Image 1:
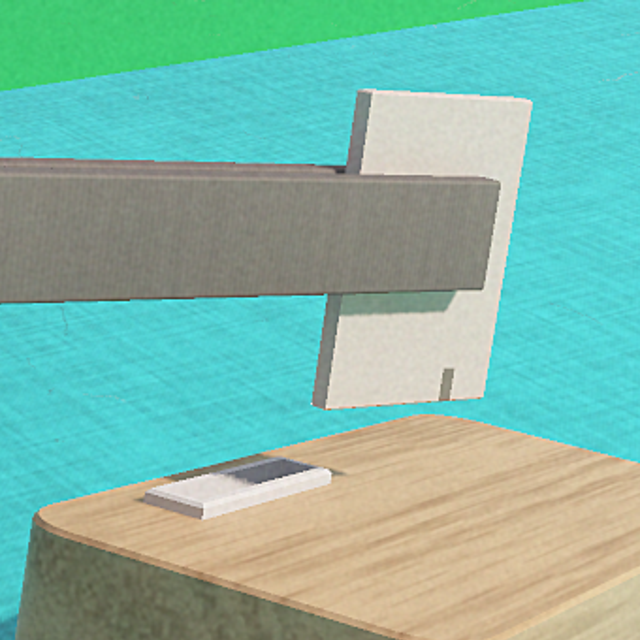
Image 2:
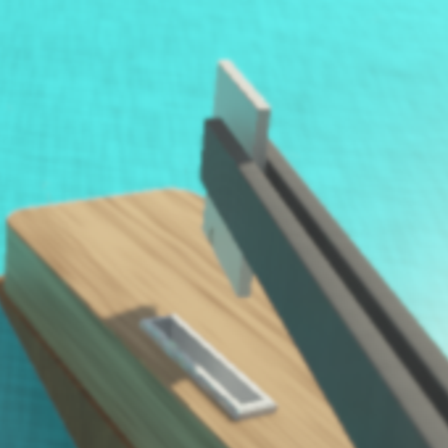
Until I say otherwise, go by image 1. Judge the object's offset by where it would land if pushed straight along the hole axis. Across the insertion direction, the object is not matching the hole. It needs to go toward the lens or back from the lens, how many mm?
Toward the lens, 6.4 mm.
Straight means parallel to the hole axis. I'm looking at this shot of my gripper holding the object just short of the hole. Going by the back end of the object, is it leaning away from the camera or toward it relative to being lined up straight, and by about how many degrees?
Toward the camera, 2°
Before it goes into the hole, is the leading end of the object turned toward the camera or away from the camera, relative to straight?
away
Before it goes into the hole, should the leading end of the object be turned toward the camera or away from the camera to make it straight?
toward
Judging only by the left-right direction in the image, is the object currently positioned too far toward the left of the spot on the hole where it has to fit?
No
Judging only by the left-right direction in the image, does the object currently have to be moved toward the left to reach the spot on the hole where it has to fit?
Yes
